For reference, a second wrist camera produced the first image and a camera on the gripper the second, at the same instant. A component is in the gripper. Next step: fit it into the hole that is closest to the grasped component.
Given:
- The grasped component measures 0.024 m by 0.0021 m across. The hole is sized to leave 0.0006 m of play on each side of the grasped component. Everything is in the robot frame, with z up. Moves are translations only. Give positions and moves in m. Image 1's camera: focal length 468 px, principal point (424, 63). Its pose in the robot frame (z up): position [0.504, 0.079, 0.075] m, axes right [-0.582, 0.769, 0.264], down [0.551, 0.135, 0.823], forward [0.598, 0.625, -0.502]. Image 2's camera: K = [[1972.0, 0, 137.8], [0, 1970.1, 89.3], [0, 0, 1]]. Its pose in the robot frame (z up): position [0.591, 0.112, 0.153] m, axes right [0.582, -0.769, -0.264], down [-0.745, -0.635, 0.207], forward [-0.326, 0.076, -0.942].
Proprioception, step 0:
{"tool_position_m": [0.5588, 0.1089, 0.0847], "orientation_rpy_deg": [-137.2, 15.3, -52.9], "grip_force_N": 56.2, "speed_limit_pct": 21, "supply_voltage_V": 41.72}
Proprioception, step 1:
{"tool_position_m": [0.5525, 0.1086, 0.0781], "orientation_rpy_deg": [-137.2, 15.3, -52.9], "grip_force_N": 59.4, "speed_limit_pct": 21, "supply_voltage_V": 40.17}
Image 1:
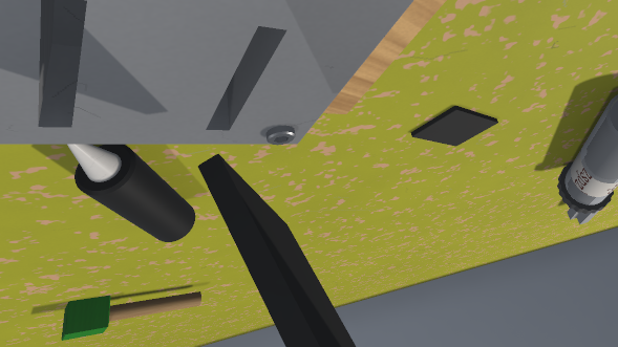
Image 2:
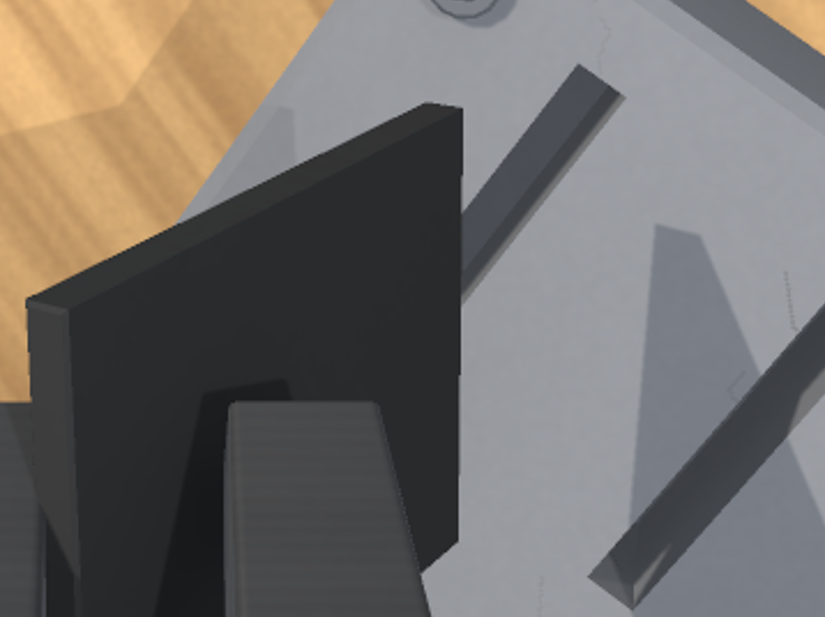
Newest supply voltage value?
40.17 V
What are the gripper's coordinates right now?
[0.5525, 0.1086, 0.0781]
